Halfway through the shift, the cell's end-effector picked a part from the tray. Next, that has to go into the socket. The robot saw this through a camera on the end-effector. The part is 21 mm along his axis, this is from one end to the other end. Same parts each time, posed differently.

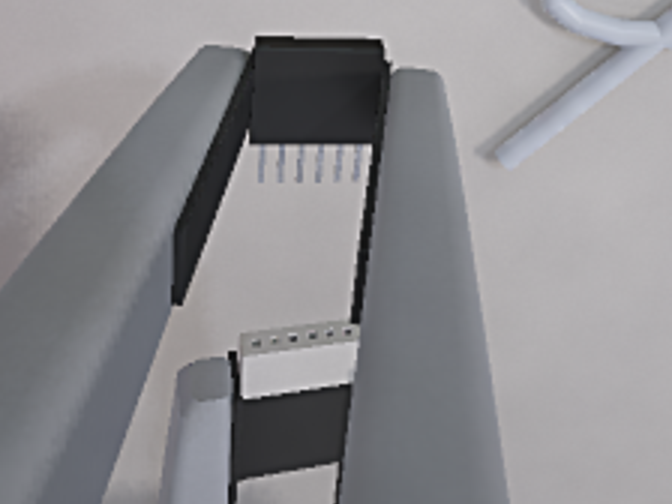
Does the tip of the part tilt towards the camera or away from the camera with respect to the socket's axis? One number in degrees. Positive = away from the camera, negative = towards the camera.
0
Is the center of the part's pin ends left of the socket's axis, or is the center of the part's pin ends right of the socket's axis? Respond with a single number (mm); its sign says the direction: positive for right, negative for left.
-1.1
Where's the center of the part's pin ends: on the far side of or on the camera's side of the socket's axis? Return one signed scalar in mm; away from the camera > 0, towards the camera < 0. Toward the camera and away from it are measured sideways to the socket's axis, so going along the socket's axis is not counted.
4.7
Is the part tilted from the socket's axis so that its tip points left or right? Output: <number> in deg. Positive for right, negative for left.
0
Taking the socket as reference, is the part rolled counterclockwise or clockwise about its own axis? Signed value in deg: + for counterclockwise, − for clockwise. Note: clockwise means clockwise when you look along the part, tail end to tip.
-6

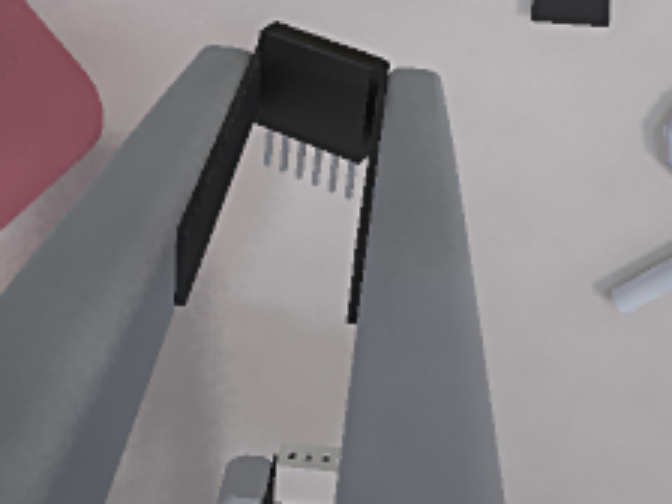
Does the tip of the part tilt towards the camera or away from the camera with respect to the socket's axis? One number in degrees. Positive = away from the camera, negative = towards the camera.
0
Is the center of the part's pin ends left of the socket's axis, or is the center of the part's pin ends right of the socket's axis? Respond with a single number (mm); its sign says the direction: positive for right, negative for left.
-7.7
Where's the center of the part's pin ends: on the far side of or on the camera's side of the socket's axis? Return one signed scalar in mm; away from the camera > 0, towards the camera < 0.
1.5
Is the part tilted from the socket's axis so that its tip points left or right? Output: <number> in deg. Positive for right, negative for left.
-1
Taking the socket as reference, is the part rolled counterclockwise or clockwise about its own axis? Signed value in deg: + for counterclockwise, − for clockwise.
-24

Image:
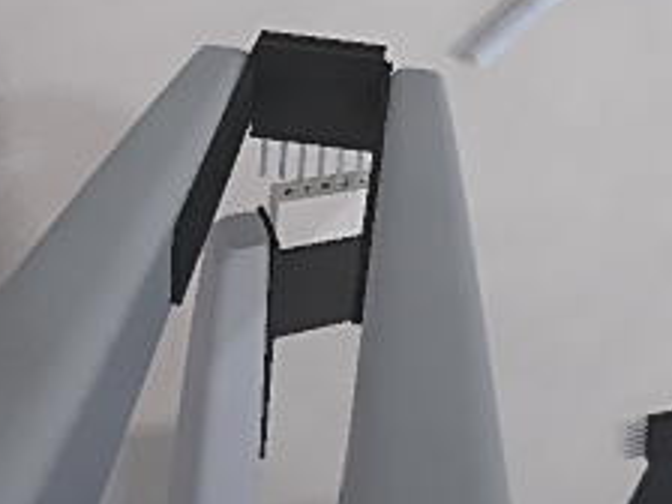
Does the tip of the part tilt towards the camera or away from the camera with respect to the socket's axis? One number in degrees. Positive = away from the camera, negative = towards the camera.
0
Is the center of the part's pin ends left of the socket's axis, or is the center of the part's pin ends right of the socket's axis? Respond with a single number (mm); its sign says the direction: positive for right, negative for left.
-3.2
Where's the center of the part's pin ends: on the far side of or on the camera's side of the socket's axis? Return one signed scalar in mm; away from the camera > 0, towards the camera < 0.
-1.2
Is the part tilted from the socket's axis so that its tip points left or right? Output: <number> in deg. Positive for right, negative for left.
0
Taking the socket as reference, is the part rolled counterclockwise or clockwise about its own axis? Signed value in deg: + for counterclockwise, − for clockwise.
-26

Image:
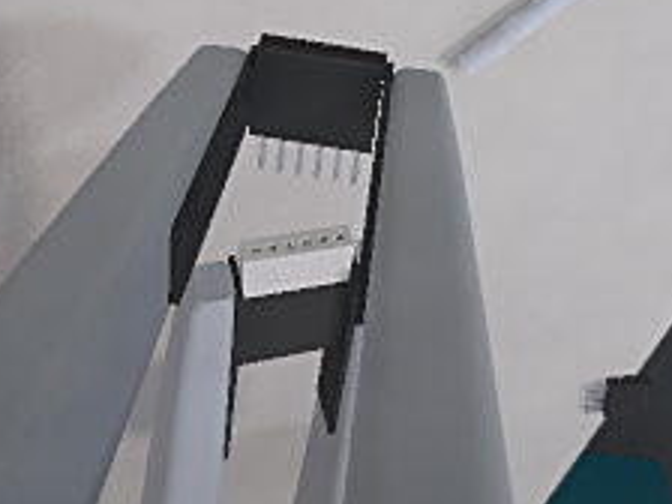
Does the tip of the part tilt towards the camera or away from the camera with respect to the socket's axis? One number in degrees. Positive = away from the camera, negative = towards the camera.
0
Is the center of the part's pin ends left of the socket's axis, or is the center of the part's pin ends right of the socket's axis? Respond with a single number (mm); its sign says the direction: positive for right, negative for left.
0.0
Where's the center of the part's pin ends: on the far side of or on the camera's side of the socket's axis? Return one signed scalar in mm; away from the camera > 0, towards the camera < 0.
-5.1
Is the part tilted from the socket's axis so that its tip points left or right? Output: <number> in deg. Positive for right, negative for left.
1
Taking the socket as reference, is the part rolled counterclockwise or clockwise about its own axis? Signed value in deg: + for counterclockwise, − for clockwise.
-23

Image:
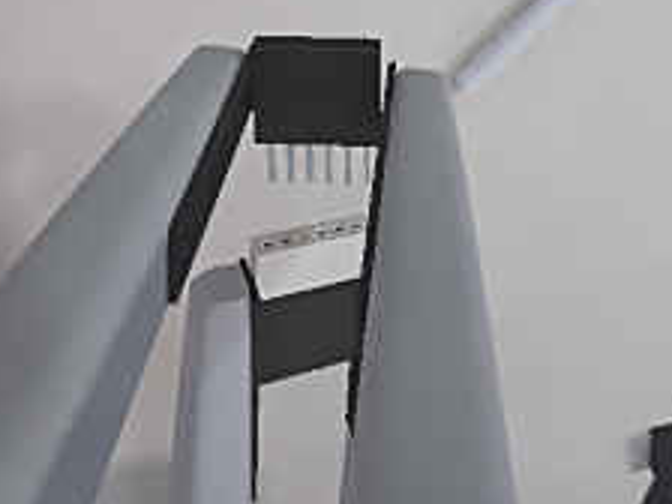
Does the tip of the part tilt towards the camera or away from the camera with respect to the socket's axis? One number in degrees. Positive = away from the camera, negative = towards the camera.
-1
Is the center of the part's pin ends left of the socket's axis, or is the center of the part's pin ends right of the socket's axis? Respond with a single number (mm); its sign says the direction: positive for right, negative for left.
0.7
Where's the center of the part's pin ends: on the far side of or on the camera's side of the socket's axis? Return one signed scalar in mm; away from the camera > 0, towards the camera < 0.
-2.3
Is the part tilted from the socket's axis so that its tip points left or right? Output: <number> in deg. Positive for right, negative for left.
4
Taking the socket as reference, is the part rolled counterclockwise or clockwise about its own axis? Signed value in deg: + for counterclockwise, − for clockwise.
-26

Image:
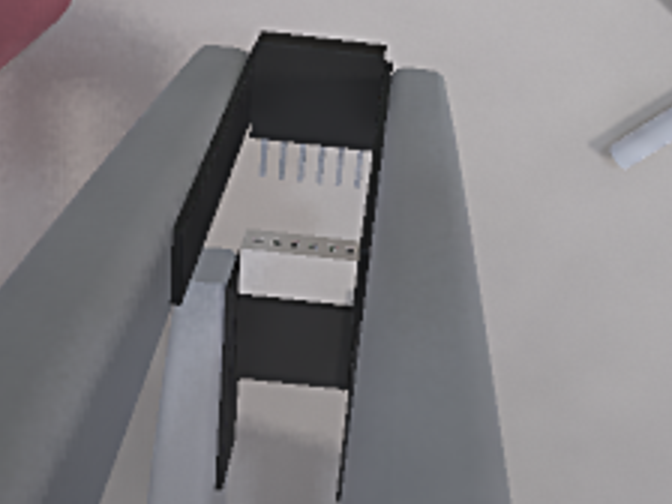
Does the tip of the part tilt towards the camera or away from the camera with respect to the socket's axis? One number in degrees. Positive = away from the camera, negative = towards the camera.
0
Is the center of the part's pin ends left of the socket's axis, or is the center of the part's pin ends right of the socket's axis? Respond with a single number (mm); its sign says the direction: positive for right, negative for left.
0.0
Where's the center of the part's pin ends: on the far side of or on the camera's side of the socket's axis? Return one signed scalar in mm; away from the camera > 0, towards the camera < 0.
0.0
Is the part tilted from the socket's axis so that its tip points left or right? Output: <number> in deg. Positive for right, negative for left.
0
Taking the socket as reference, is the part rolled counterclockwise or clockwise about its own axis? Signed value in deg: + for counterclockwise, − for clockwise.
0

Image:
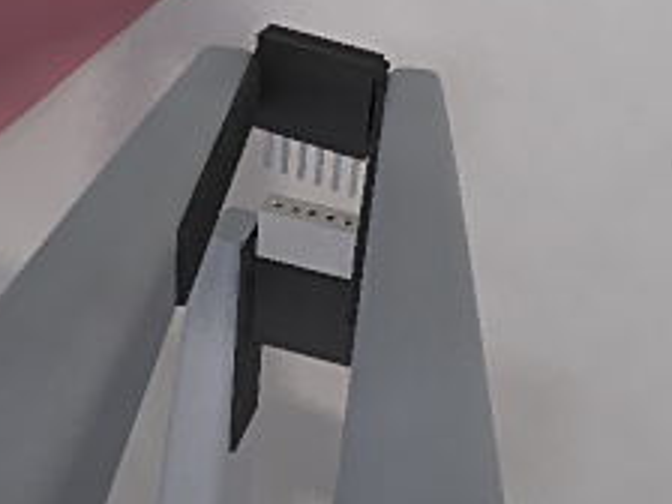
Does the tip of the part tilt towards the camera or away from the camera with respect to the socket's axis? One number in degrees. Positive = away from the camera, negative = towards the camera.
0
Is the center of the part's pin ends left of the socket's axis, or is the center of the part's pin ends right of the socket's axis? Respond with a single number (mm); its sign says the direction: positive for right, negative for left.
-2.1
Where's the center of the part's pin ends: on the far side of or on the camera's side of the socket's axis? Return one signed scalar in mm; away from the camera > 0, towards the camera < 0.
-0.8
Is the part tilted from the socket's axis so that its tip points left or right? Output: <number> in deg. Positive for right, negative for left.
0
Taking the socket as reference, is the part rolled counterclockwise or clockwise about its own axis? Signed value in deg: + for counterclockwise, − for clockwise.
-7

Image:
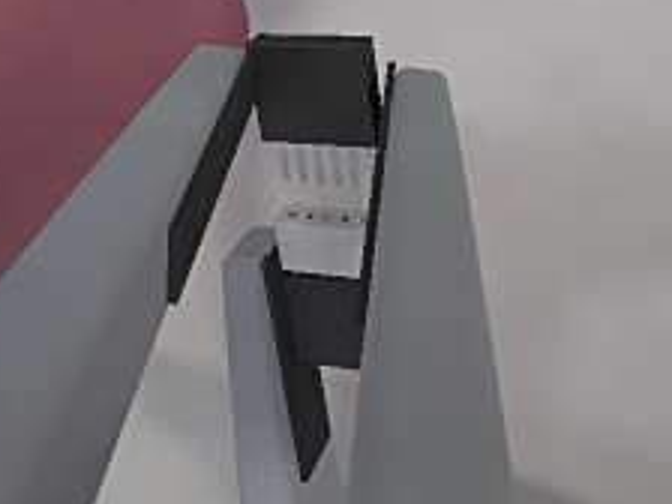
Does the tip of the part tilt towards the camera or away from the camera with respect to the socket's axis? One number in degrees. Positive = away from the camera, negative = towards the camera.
0
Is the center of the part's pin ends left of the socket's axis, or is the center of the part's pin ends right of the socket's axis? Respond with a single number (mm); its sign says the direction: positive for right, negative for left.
0.0
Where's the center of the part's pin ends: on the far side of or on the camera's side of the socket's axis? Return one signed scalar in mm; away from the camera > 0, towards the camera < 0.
0.0
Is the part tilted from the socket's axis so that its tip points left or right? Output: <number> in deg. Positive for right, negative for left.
0
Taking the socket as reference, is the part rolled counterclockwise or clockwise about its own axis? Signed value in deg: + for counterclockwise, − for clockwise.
0
